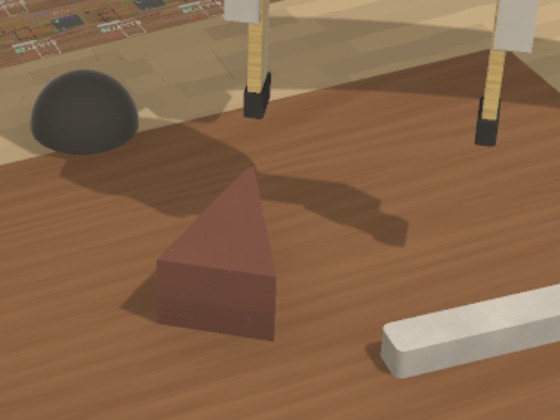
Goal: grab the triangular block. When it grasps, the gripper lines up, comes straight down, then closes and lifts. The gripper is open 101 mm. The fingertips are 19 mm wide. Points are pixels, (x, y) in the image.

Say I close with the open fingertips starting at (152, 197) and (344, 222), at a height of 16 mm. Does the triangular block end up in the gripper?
Yes.
